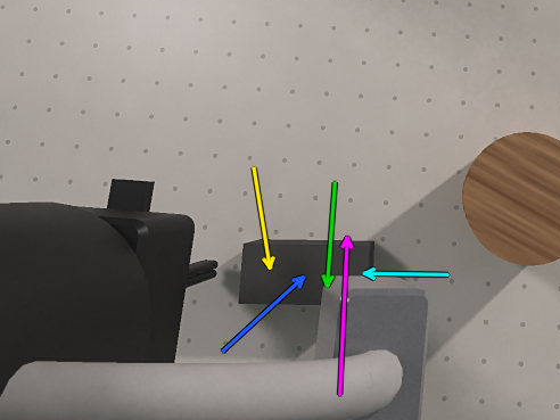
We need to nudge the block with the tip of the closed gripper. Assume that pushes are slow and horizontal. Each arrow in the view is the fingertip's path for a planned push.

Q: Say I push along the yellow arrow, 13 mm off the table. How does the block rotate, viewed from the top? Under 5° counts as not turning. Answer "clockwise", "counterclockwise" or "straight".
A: counterclockwise
